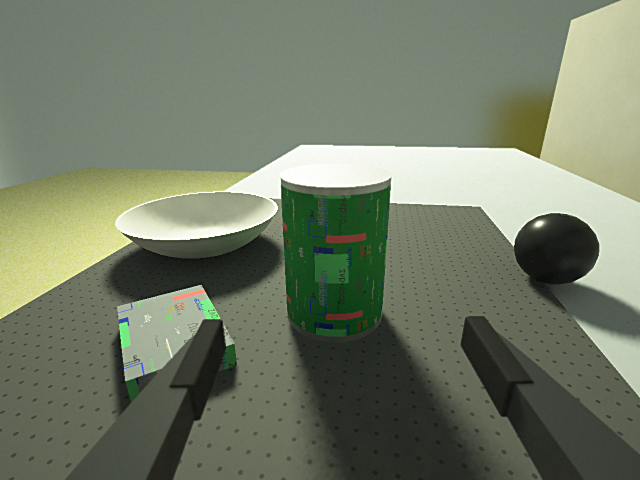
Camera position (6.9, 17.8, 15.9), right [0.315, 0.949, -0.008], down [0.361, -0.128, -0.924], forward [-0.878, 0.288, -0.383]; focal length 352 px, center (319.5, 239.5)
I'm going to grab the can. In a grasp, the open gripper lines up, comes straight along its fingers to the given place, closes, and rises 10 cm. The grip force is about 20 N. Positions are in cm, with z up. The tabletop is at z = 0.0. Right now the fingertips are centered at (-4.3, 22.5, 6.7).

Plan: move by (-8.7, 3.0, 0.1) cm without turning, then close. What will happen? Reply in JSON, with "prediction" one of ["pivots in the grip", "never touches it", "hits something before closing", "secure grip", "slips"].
{"prediction": "slips"}

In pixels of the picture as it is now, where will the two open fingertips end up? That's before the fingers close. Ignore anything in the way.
(260, 244) and (411, 243)

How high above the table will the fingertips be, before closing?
6.8 cm

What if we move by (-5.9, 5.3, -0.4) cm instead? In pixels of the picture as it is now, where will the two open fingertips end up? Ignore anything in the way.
(306, 264) and (468, 262)

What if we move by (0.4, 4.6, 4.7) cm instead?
(331, 216) and (582, 214)
